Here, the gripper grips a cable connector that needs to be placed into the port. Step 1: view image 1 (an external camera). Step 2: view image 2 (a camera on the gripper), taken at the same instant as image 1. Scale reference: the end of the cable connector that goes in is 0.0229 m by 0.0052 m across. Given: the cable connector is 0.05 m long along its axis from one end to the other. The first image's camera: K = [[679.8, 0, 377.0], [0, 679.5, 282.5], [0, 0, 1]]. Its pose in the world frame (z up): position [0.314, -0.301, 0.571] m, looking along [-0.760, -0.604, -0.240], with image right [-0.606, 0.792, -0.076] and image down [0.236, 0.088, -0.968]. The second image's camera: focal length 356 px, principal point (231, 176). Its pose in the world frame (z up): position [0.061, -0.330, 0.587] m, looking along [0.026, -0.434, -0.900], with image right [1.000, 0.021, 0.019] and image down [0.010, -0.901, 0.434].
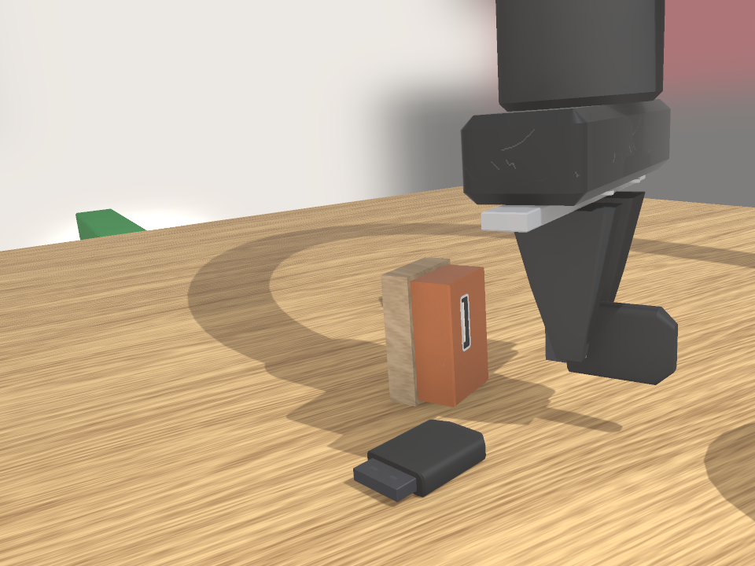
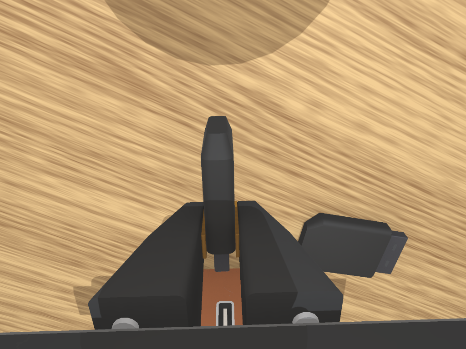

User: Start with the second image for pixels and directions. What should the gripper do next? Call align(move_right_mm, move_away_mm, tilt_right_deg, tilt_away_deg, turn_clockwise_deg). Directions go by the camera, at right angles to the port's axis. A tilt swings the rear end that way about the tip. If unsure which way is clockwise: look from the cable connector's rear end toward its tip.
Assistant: align(0.0, 0.2, 0, 0, 0)

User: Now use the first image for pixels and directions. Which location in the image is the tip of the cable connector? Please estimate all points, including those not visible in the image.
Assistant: (547, 332)

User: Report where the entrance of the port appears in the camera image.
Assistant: (465, 322)

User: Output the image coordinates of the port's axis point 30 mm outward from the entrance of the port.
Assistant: (528, 330)

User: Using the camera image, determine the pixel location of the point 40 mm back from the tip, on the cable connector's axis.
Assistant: (648, 344)

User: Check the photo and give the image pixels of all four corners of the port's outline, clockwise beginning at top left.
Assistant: (461, 299), (467, 295), (469, 345), (463, 349)

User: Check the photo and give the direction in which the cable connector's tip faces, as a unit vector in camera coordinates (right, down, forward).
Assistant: [-0.82, -0.08, 0.57]

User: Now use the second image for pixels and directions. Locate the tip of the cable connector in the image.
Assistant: (222, 251)

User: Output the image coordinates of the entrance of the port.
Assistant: (225, 323)

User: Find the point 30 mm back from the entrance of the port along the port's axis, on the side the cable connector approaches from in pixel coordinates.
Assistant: (222, 268)

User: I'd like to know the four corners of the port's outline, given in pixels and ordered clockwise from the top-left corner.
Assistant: (218, 303), (231, 302), (232, 347), (217, 348)

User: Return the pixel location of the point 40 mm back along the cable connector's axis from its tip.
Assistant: (218, 153)

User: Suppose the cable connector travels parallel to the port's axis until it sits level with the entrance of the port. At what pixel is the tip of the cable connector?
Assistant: (225, 324)

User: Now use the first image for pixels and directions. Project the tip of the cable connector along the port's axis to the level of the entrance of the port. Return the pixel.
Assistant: (465, 322)
